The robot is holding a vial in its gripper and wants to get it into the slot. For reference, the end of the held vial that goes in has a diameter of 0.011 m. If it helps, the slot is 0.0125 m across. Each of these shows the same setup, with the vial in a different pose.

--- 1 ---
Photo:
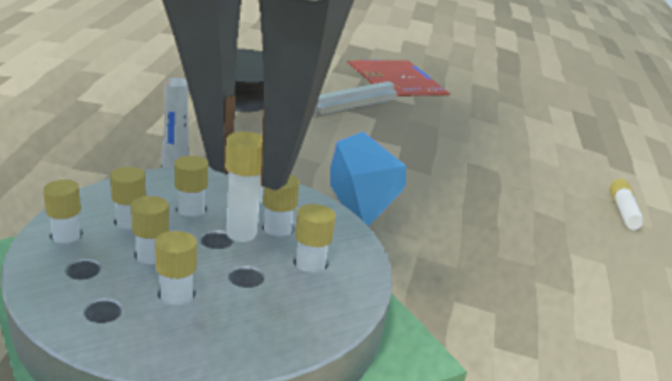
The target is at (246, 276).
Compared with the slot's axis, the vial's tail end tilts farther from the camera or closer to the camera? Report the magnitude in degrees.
Closer, 1°

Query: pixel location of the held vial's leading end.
(241, 234)

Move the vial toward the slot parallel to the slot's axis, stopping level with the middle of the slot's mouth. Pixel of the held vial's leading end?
(239, 261)

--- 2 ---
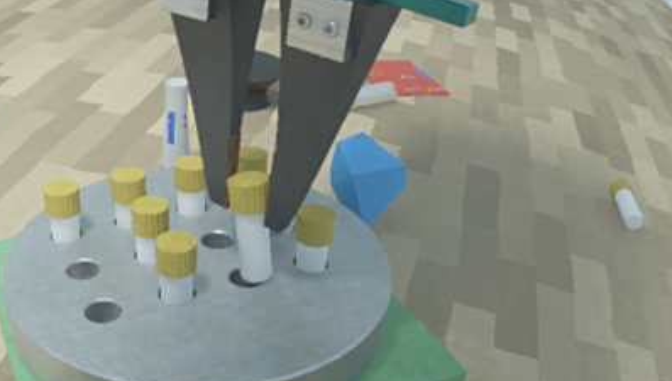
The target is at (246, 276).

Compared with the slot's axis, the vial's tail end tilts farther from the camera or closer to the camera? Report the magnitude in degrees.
Farther, 4°

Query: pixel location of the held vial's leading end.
(256, 275)

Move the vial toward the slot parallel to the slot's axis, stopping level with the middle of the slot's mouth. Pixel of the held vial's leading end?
(256, 277)

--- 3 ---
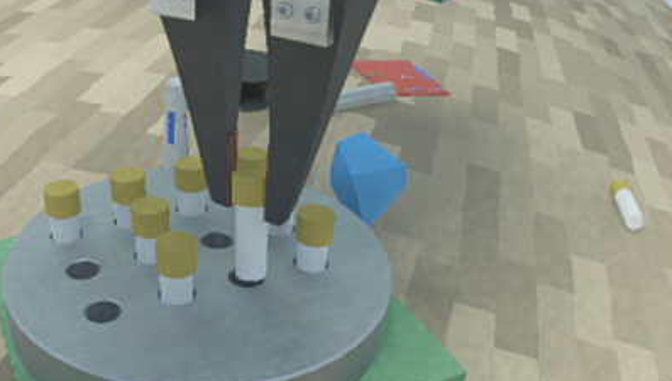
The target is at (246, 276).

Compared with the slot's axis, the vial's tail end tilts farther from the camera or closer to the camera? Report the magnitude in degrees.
Farther, 14°

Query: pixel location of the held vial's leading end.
(250, 275)

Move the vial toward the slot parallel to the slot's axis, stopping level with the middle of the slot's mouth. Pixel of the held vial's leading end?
(250, 278)

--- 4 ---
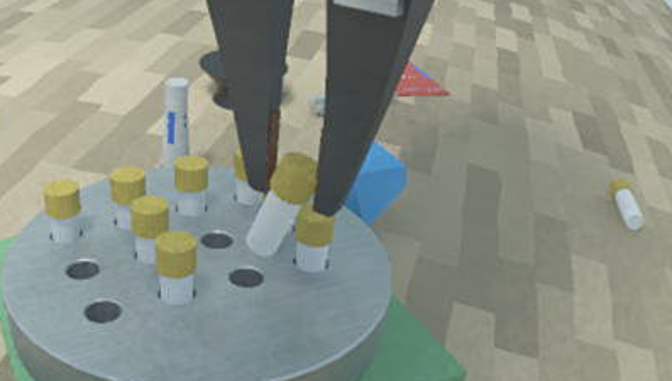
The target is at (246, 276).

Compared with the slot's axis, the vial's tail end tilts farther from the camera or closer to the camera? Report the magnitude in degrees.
Closer, 13°

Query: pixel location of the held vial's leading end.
(260, 245)

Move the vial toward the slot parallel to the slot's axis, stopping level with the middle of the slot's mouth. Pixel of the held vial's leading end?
(258, 281)

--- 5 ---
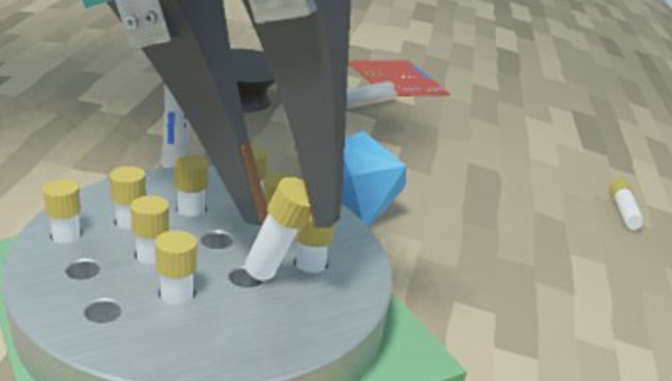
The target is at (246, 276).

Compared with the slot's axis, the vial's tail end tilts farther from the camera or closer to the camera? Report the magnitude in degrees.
Closer, 9°

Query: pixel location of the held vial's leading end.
(258, 269)

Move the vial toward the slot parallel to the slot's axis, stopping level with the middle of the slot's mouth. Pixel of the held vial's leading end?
(258, 278)
